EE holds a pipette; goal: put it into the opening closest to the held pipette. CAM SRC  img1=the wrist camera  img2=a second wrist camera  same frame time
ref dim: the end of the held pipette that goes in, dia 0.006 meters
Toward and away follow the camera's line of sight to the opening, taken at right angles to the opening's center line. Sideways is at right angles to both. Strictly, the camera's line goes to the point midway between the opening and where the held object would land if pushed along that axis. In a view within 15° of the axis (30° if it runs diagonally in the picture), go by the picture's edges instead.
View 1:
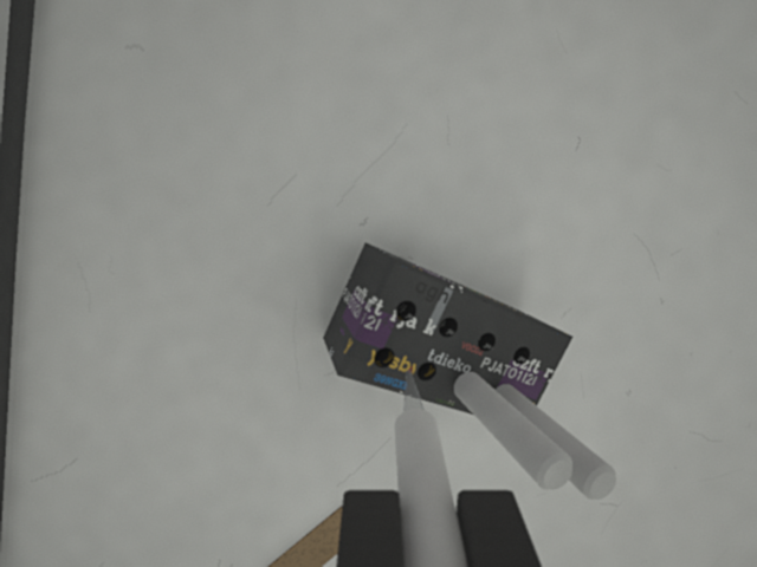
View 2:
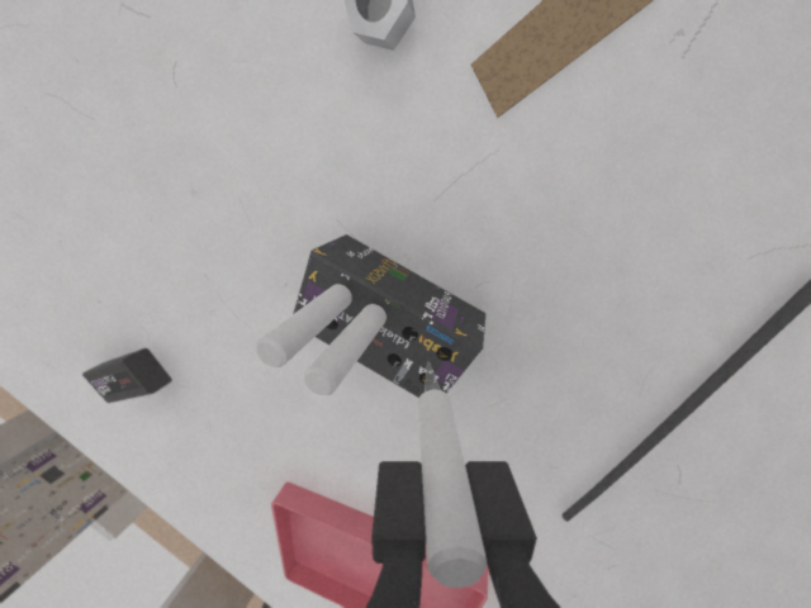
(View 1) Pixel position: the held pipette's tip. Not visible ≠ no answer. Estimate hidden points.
[408, 371]
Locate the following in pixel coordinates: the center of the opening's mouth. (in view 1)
[384, 357]
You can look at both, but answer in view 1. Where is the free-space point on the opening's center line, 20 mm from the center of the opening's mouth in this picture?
[408, 392]
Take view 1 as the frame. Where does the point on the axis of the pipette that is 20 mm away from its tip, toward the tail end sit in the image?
[415, 420]
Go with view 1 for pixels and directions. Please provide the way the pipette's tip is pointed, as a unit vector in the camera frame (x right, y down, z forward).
[0.00, -0.35, 0.94]
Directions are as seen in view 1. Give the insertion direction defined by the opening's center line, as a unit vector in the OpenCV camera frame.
[-0.28, -0.24, 0.93]
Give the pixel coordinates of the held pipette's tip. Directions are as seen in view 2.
[428, 362]
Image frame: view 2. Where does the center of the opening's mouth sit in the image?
[444, 353]
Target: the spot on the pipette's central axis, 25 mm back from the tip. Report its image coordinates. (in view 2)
[435, 410]
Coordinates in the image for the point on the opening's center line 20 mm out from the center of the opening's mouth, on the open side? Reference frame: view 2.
[434, 389]
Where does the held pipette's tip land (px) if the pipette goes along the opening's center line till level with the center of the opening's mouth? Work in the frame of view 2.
[433, 350]
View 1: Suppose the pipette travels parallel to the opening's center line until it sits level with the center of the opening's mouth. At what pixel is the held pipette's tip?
[398, 358]
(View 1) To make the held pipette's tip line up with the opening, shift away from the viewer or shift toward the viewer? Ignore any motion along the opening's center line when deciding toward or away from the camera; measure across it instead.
Toward
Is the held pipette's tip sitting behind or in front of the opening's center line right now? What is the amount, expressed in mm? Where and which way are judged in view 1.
3.2 mm behind
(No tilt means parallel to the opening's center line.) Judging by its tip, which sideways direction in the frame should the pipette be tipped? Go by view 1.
Left
